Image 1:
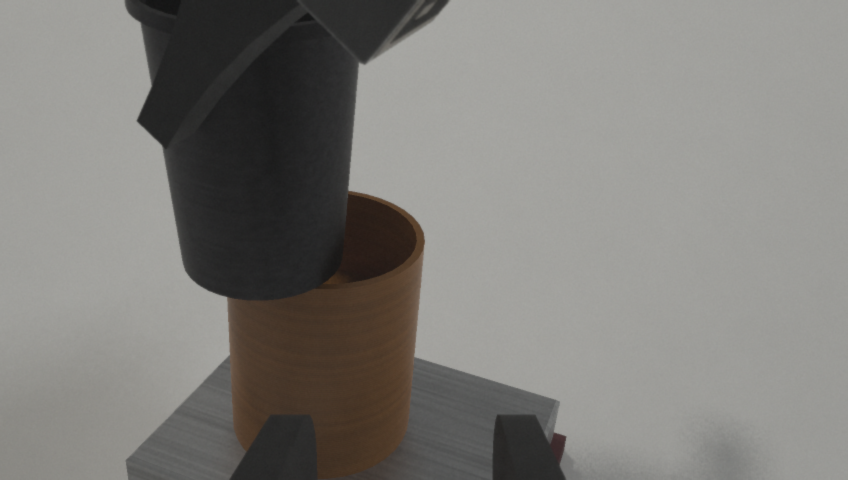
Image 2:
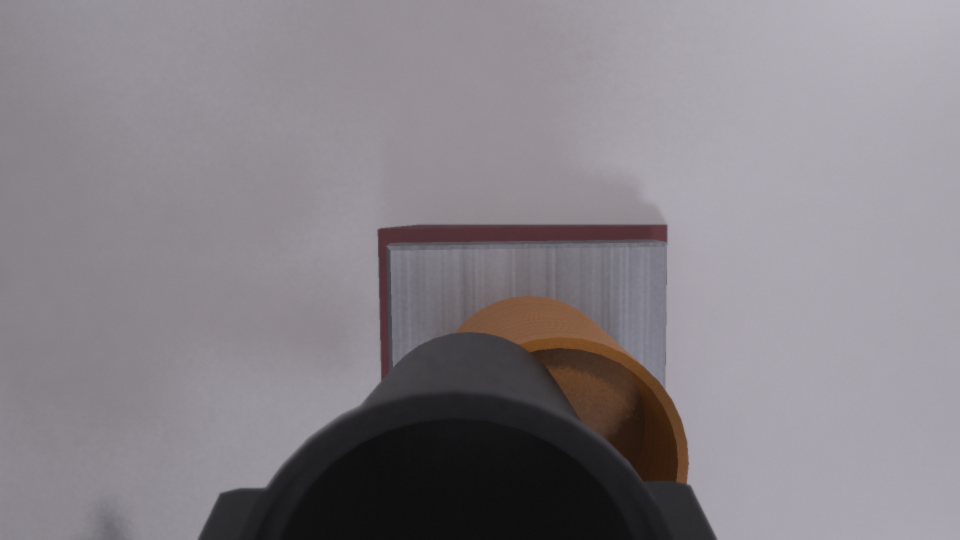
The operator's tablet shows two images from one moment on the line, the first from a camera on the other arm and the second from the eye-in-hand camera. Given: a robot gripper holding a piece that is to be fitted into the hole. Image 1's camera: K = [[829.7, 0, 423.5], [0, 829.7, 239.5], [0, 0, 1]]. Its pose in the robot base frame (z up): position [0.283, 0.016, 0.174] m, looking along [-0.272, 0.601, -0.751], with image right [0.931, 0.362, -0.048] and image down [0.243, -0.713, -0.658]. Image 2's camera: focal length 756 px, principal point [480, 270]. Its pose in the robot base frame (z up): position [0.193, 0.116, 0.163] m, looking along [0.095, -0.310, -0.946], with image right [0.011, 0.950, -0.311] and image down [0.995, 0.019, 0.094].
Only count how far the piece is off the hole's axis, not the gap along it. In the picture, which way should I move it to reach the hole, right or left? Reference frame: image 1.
right

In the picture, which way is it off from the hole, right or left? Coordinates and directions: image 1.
left

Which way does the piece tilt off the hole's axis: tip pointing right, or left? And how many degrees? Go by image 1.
0.9° right

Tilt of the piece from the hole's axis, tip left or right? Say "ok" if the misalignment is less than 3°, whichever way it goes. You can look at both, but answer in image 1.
ok

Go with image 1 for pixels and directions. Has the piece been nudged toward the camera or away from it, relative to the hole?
Toward it

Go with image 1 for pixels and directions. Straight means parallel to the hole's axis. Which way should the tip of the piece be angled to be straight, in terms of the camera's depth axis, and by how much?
Toward the camera, 2.3°

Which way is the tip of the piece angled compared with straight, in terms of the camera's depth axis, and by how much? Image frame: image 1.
Away from the camera, 2.3°

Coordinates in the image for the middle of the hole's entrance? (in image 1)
[325, 233]

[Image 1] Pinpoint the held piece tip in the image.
[264, 253]

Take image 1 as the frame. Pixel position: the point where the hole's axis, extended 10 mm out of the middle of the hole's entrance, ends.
[327, 181]

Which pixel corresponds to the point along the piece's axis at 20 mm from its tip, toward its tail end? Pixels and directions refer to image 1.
[259, 141]

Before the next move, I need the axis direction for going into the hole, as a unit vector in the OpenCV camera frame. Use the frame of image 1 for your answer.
[-0.08, 0.86, 0.50]

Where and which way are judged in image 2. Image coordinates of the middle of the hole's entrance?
[558, 466]

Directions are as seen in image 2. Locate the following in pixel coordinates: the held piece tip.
[469, 429]

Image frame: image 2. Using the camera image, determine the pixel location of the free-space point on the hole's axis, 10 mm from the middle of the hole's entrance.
[570, 497]

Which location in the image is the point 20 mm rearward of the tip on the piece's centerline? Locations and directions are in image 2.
[465, 491]

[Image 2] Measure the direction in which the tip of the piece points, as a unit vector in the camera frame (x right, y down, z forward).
[0.01, -0.10, 0.99]

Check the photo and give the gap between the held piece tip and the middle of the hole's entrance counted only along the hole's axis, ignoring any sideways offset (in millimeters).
0.7

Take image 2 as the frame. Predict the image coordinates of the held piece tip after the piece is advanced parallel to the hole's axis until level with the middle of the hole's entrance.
[469, 428]

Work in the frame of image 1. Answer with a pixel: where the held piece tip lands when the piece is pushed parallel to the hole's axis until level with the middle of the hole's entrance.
[264, 257]
